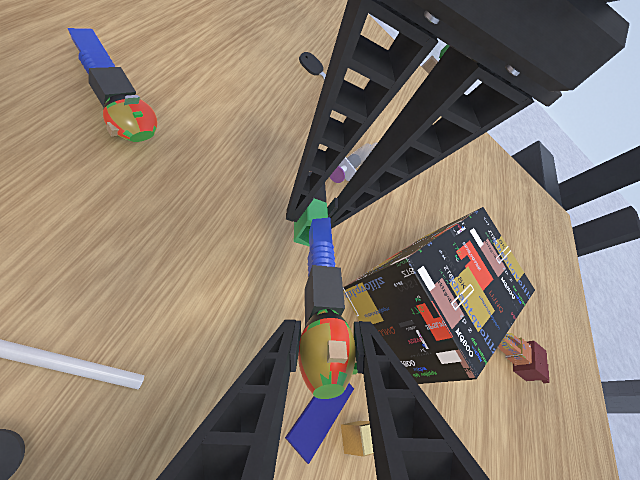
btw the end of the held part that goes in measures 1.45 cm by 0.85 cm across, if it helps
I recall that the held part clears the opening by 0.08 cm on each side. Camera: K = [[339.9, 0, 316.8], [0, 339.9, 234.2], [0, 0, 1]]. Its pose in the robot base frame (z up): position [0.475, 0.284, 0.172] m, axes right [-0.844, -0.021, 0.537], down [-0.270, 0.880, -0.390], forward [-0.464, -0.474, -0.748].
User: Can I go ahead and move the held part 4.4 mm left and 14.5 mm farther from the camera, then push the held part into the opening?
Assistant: Not yet. Roll the held part 15° clockwise, as seen from its back end. Then make that move, and push it straight in.

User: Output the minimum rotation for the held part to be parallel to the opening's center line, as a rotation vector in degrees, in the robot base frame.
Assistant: [0, 0, 0]

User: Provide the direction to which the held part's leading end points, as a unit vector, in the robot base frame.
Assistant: [-0.08, -0.97, -0.24]

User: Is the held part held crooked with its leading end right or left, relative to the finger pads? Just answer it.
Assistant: Left

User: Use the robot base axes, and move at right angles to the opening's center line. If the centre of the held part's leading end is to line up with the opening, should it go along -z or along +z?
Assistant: -z
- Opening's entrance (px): [310, 234]
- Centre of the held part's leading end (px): [318, 226]
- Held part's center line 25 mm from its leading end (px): [321, 265]
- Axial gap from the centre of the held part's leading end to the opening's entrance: 7.7 mm
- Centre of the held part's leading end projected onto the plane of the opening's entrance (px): [318, 215]
